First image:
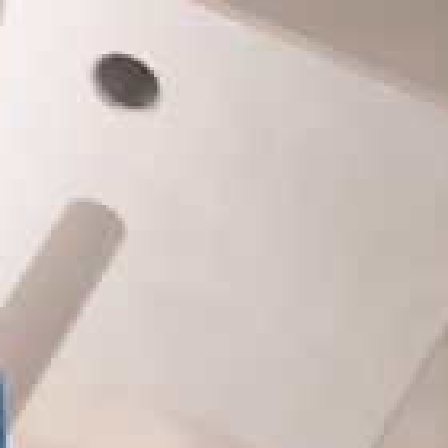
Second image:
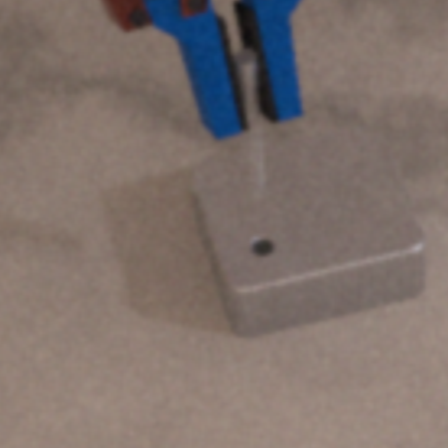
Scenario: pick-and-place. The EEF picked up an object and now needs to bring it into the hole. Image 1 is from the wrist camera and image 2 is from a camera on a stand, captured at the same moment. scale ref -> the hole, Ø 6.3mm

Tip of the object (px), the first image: [94, 224]
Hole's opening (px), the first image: [125, 84]
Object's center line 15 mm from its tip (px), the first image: [20, 344]
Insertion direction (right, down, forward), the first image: [0.48, -0.64, 0.59]
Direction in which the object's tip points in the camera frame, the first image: [0.48, -0.65, 0.58]
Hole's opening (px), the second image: [263, 245]
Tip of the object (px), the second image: [253, 190]
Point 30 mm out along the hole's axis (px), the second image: [256, 172]
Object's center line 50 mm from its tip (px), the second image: [245, 58]
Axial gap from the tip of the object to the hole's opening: 18.0 mm
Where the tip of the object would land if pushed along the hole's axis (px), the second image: [257, 233]
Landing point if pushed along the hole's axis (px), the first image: [172, 102]
